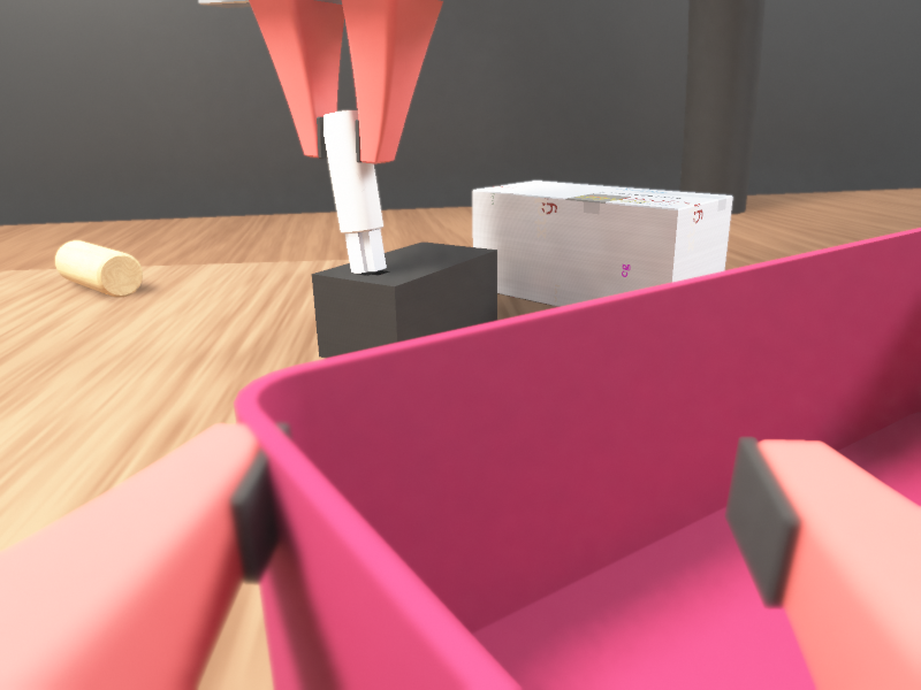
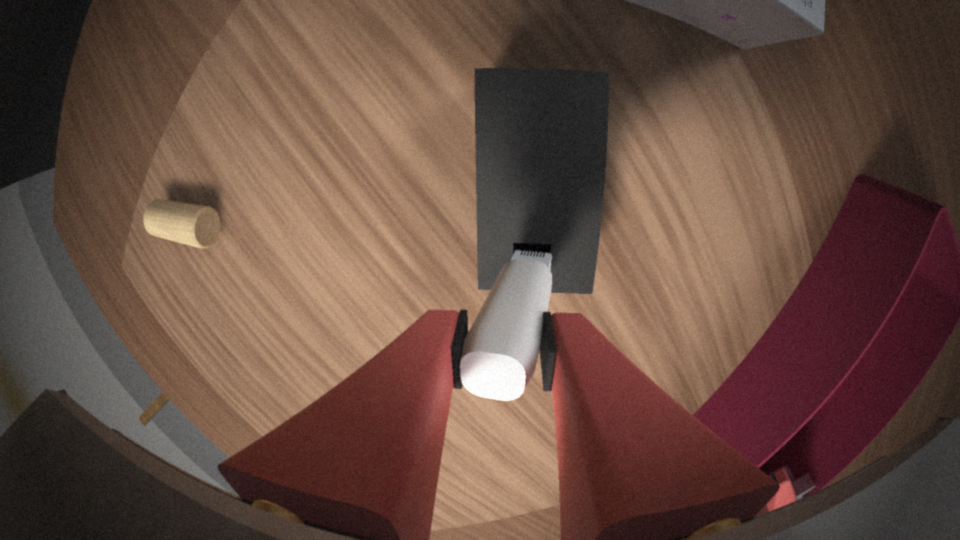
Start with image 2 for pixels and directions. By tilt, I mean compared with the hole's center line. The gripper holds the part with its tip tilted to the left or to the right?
The tip is tilted to the right.
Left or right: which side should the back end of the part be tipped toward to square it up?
Right
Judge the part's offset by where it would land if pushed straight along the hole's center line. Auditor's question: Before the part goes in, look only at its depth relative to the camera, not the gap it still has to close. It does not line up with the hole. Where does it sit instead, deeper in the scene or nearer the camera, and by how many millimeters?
Deeper in the scene, 2.2 mm
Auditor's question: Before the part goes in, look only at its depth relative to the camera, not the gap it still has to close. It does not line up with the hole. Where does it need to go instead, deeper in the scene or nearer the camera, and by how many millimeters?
Nearer the camera, 2.2 mm
